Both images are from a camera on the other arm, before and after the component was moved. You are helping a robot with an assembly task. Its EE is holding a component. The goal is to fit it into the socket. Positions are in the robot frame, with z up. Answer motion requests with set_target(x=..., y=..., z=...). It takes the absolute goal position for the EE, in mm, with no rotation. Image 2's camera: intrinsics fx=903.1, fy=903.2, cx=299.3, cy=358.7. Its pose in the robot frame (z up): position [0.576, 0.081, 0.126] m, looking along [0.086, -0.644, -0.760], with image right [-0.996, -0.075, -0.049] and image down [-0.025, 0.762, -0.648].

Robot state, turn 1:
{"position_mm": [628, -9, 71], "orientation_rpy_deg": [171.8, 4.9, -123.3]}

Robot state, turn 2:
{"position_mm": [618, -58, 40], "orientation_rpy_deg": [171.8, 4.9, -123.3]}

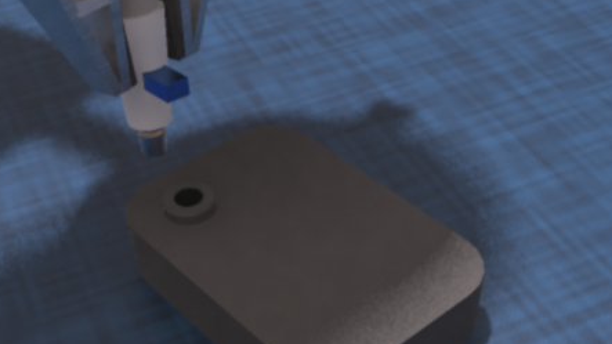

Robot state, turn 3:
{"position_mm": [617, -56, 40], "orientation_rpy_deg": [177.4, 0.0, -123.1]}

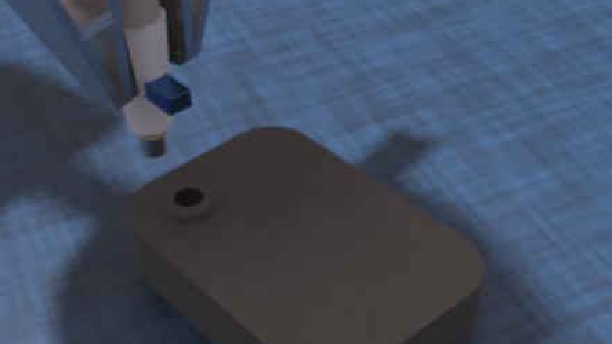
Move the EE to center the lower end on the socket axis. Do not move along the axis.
set_target(x=611, y=-52, z=40)
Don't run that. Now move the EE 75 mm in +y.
set_target(x=617, y=19, z=40)
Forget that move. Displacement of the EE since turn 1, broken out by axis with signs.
[-11, -47, -31]
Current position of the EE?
[617, -56, 40]
